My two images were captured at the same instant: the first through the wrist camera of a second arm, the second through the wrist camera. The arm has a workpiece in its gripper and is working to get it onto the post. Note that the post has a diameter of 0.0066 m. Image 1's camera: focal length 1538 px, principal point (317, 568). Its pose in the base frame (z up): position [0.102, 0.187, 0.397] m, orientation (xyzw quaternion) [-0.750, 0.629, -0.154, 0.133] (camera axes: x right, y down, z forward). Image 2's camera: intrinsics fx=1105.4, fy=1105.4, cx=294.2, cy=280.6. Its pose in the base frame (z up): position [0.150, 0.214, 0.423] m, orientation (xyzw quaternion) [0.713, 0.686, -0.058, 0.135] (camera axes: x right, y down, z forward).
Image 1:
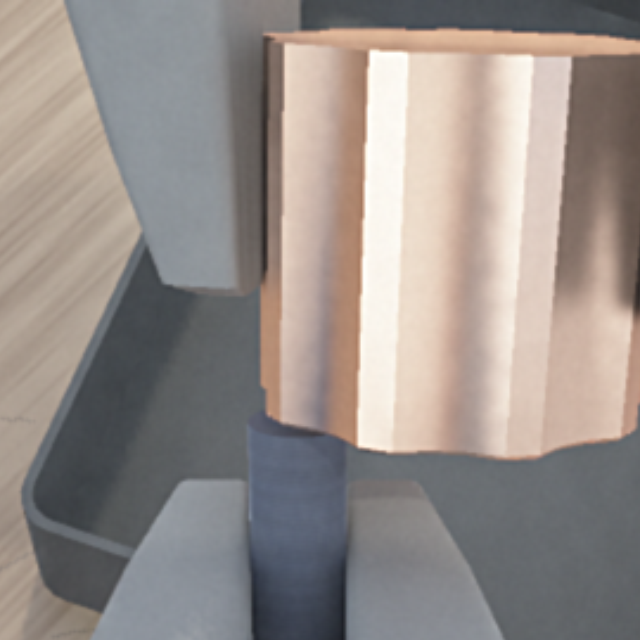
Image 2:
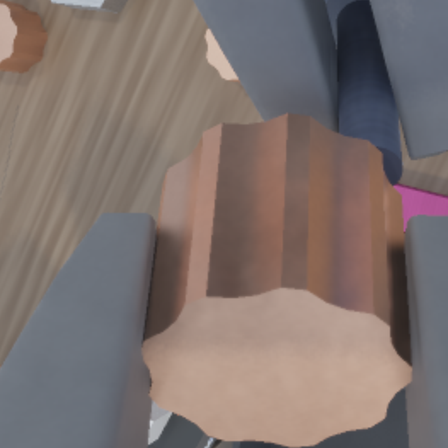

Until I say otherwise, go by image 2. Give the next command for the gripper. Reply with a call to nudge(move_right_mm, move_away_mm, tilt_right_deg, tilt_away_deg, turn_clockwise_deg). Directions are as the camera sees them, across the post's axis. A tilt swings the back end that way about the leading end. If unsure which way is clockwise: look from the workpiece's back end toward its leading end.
nudge(9.5, -3.3, 1, -2, 0)
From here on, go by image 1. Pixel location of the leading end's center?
(449, 401)
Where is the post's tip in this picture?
(297, 421)
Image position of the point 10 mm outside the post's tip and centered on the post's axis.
(296, 270)
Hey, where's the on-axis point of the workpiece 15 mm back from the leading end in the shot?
(462, 168)
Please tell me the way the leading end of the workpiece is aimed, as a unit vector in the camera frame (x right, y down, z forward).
[-0.02, 0.93, 0.38]
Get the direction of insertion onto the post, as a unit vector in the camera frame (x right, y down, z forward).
[0.00, 0.91, 0.41]
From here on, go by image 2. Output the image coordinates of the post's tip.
(371, 170)
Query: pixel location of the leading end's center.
(281, 202)
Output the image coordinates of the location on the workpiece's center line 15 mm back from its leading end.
(277, 312)
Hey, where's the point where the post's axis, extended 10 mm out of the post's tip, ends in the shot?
(374, 238)
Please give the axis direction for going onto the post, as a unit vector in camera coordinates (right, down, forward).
[0.01, -0.74, 0.68]
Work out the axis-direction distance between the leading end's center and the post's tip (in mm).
1.1
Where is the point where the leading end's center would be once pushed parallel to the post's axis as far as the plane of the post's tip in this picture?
(282, 195)
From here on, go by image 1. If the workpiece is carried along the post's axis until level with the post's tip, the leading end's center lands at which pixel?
(449, 417)
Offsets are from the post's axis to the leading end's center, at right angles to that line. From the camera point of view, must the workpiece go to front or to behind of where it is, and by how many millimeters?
To front, 1.1 mm
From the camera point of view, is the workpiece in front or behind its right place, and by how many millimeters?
Behind, 1.1 mm
